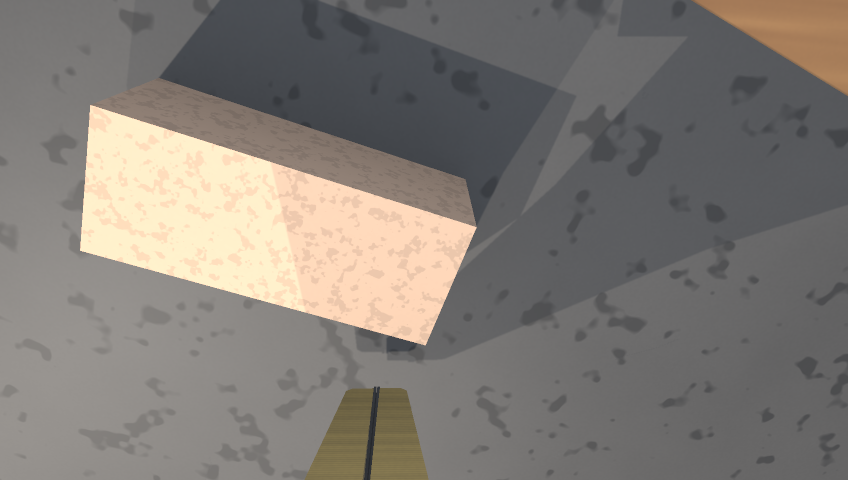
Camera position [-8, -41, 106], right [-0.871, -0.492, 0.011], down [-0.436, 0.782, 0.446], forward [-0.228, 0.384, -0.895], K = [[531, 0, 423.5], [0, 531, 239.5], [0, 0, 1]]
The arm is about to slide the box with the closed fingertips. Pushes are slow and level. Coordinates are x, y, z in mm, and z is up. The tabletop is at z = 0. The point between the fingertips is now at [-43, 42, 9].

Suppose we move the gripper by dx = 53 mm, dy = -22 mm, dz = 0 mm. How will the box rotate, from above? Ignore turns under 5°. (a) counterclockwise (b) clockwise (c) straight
b
